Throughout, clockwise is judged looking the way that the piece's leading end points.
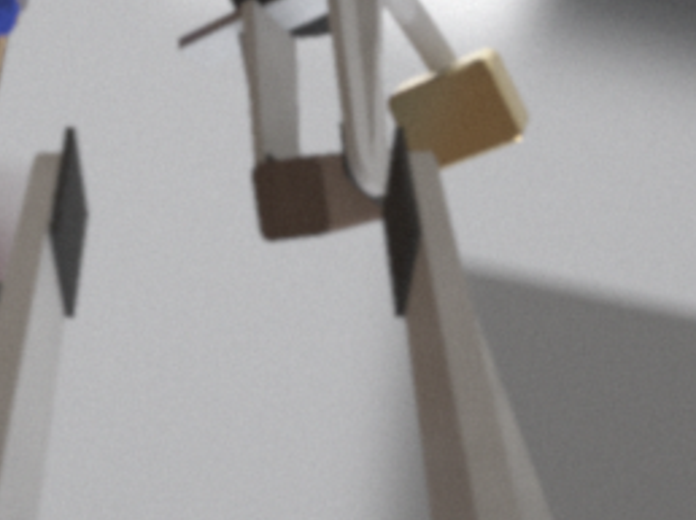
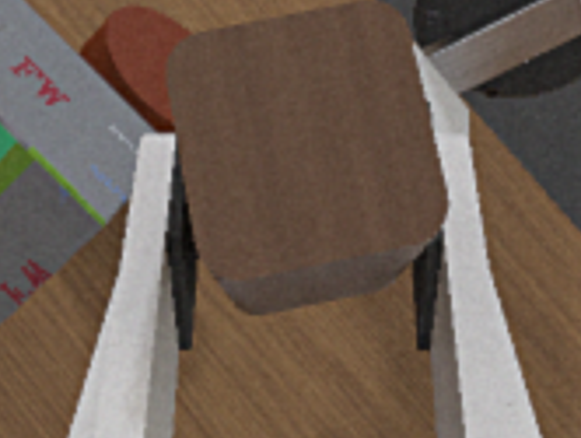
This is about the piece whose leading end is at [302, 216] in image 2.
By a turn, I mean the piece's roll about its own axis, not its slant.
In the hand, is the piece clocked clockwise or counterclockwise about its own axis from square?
Counterclockwise
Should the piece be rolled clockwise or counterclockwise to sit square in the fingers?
Clockwise
